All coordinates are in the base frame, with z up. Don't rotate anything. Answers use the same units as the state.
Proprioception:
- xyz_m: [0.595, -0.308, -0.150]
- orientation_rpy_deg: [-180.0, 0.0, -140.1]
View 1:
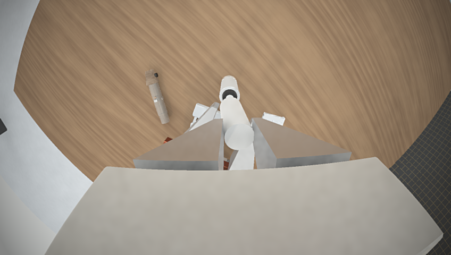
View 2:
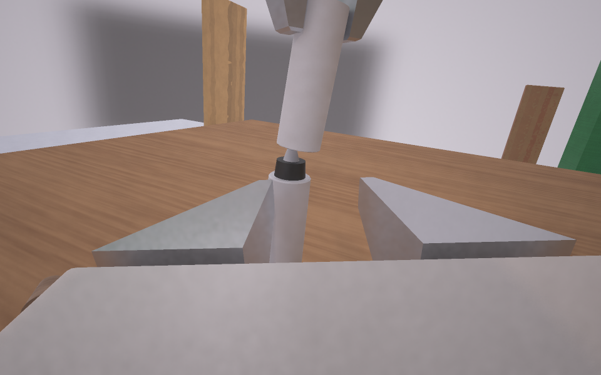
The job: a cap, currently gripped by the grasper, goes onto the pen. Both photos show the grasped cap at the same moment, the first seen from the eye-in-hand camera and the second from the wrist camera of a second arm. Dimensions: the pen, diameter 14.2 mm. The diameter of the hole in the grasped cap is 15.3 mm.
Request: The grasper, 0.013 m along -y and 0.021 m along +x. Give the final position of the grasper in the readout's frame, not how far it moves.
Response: [0.616, -0.321, -0.150]
